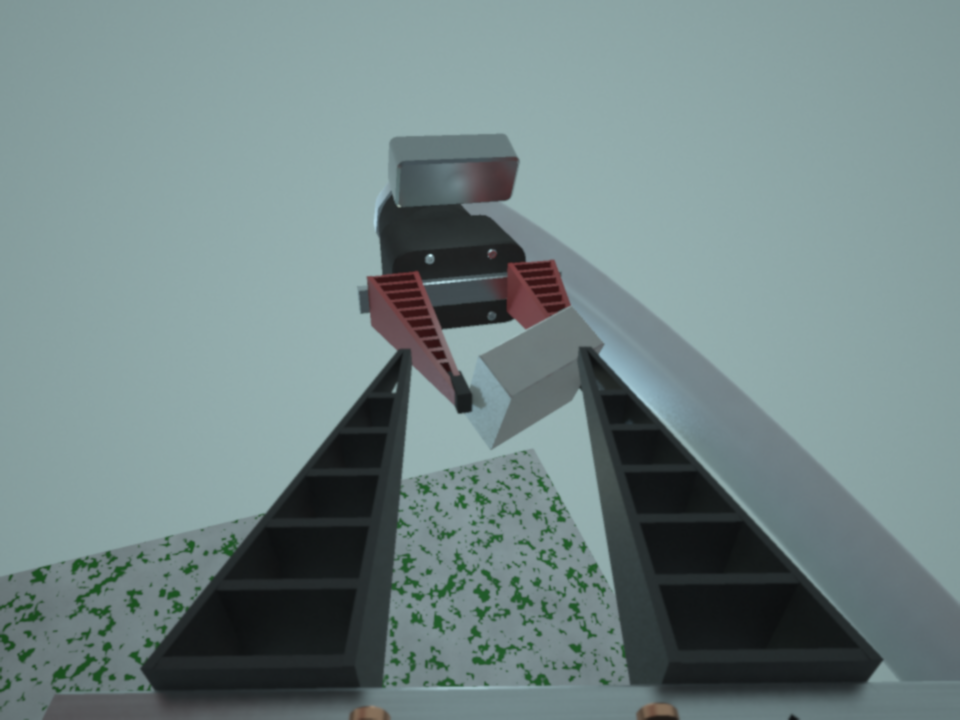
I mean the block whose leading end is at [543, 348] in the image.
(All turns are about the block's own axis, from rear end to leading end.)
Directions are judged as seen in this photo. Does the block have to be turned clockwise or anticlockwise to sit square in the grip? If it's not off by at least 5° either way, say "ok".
clockwise
